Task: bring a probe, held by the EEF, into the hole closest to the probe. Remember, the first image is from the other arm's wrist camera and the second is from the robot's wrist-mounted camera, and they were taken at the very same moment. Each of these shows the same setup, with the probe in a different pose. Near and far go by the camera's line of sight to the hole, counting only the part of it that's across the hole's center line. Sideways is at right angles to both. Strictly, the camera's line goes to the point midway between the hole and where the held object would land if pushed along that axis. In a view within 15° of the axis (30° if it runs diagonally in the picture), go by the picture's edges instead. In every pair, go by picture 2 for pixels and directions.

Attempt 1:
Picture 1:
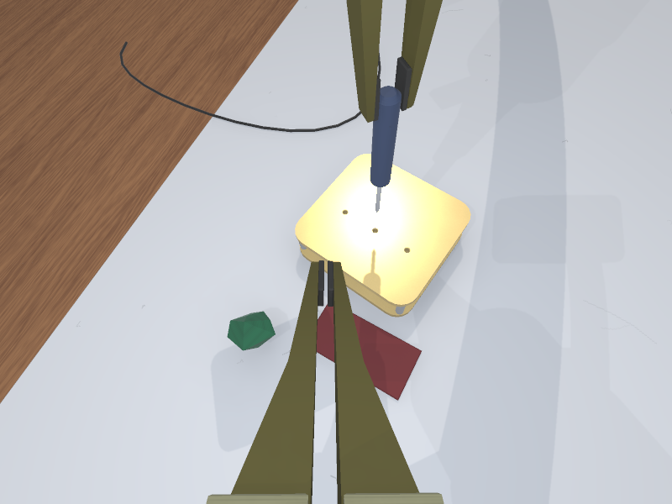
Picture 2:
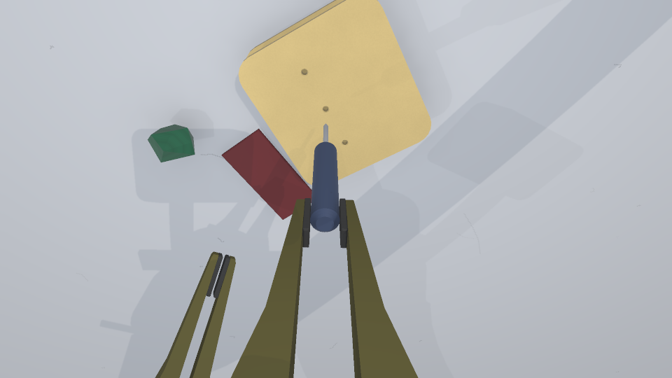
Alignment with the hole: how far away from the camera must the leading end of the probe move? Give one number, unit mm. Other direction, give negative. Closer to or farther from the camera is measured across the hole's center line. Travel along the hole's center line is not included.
0
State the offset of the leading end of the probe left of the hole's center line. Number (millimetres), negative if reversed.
0
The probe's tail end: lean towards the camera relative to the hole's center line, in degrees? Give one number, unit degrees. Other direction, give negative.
-1
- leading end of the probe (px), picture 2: (325,123)
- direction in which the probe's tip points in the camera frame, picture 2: [-0.02, -0.53, 0.85]

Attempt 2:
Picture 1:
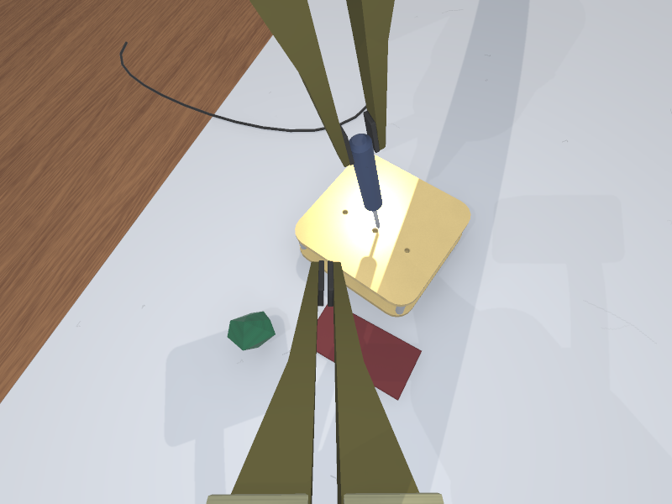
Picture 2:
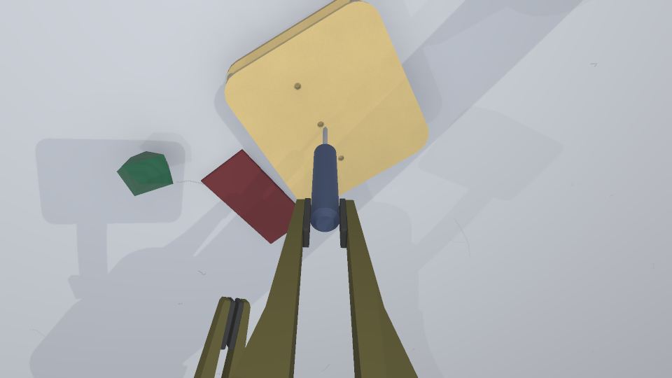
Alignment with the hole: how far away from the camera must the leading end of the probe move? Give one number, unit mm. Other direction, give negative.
-1
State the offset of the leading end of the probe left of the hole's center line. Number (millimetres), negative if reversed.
-2
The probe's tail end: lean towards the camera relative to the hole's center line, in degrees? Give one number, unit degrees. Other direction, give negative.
4
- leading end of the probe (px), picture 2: (325,126)
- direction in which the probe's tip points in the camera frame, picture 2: [-0.02, -0.51, 0.86]

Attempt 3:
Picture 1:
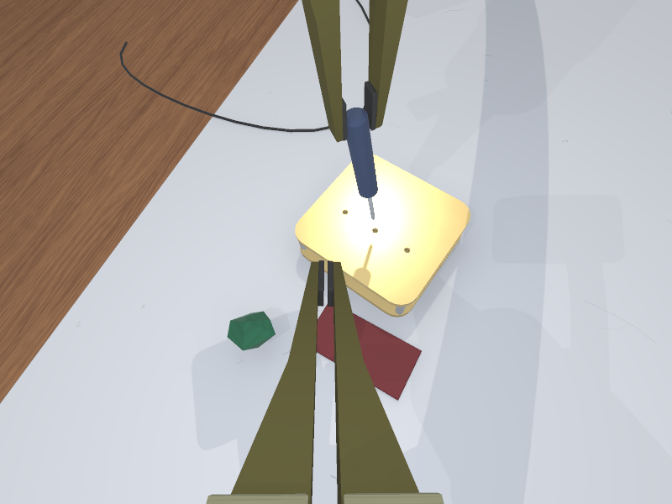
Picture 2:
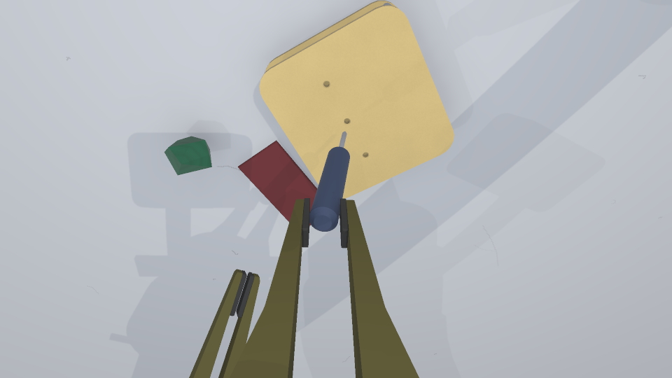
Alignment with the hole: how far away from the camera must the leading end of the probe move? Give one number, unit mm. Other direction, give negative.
0
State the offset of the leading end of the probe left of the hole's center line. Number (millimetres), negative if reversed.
2
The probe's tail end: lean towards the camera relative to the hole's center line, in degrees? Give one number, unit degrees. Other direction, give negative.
3
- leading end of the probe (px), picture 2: (345,131)
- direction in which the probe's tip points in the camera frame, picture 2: [0.11, -0.48, 0.87]

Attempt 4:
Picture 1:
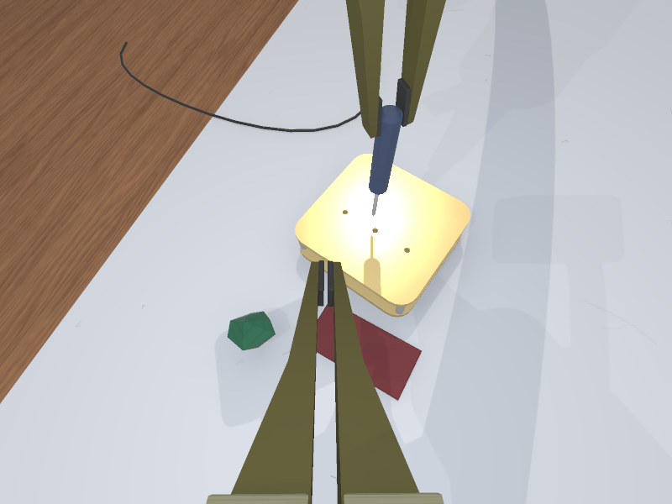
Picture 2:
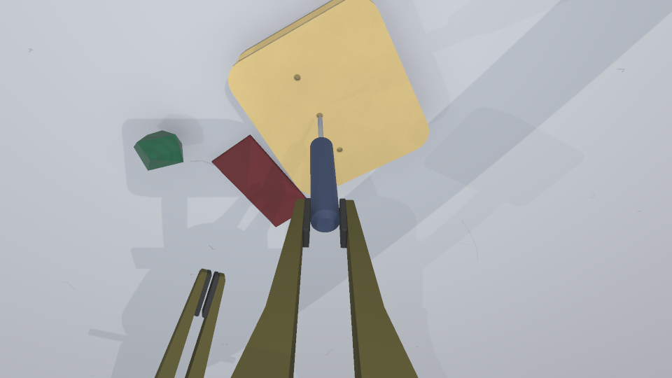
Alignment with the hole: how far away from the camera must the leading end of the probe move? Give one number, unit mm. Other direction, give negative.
4
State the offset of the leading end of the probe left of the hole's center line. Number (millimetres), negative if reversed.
0
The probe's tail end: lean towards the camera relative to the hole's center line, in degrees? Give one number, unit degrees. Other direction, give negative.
-3
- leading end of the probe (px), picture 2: (319,116)
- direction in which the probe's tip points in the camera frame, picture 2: [-0.06, -0.58, 0.81]
